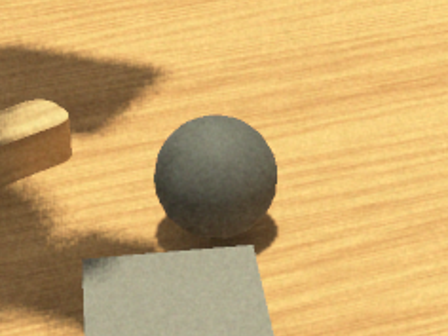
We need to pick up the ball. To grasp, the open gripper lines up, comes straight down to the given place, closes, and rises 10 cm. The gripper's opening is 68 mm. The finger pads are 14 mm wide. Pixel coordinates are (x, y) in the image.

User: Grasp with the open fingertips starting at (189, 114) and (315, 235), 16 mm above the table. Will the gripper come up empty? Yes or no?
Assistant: No
